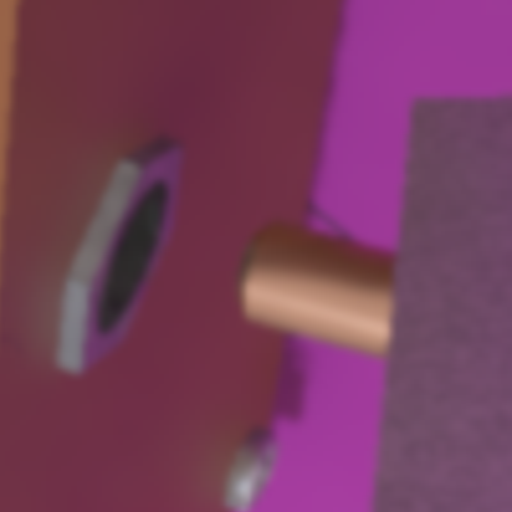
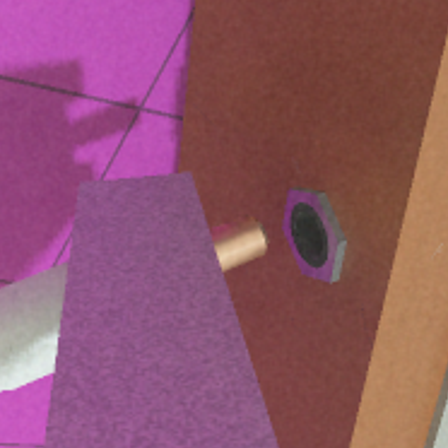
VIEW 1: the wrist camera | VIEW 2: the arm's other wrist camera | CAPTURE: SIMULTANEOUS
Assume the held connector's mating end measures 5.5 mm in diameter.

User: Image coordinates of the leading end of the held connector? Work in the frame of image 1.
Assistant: x=252, y=265
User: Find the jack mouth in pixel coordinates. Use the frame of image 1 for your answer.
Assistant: x=132, y=257
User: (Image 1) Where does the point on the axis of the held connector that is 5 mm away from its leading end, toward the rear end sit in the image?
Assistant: x=341, y=291
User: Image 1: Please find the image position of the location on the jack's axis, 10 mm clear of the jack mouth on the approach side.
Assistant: x=309, y=327
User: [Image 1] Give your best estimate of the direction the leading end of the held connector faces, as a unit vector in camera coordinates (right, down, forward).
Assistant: [-0.92, -0.23, 0.33]
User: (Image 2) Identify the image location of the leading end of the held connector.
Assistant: x=260, y=232
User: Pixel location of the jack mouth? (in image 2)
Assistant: x=309, y=235
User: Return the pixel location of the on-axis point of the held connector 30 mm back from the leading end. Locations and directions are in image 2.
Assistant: x=45, y=322
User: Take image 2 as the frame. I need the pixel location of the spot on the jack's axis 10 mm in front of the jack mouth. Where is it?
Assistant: x=240, y=254
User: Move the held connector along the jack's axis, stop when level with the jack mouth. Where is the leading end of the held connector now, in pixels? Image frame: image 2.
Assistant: x=298, y=221
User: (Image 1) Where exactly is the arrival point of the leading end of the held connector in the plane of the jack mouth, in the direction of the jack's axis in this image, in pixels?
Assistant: x=153, y=226
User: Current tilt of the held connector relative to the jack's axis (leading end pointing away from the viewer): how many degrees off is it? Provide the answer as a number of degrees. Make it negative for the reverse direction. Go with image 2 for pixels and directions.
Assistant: -5.8
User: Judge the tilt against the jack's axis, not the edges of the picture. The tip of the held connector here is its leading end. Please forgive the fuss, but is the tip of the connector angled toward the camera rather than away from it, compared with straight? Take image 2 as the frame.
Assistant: Yes
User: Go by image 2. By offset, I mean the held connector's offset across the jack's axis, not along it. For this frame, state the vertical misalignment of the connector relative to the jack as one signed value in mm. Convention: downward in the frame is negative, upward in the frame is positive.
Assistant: +2 mm
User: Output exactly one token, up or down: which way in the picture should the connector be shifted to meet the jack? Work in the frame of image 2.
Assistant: down
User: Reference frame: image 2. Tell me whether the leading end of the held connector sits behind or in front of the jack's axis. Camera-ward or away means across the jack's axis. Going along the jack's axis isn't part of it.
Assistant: behind
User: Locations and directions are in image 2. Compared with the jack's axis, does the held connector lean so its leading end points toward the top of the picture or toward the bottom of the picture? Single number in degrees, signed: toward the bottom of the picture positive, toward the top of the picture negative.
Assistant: -6.6
